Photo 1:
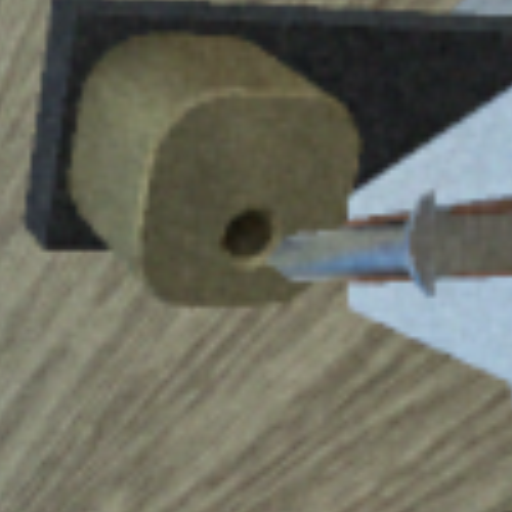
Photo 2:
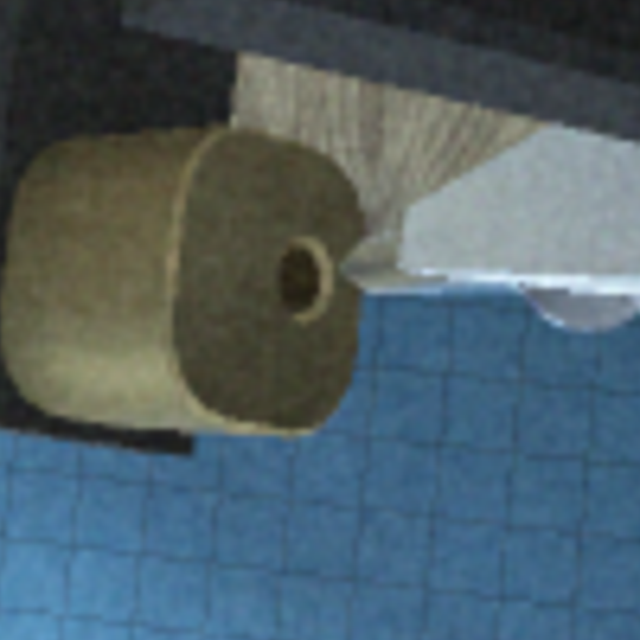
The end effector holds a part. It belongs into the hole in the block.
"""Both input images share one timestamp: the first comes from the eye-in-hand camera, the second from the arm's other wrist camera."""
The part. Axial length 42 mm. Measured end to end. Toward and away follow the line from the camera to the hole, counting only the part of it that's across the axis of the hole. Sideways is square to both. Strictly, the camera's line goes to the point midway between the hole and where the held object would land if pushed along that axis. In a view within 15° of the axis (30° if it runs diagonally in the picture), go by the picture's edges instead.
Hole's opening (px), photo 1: (251, 238)
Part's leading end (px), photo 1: (269, 260)
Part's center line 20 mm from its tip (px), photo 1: (350, 253)
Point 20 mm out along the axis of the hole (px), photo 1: (332, 313)
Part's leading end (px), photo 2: (341, 268)
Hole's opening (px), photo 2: (306, 279)
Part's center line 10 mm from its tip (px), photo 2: (389, 264)
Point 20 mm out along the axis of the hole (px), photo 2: (486, 277)
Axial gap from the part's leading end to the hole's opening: 2.7 mm
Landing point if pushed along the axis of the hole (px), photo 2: (318, 268)
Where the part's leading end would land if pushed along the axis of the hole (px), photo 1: (258, 250)

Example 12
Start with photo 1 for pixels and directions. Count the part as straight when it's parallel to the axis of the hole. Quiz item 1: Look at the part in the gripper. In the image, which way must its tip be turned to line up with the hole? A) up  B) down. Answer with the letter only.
A

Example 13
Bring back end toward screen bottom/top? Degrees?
Toward screen bottom, 18.2°

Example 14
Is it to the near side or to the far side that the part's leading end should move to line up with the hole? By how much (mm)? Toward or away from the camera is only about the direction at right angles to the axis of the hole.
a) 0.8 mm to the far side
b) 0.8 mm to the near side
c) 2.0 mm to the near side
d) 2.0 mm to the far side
c

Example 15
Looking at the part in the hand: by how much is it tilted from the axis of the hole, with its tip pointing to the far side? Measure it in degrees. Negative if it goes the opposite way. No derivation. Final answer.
19.5

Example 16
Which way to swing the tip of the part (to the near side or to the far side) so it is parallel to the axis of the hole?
Near side
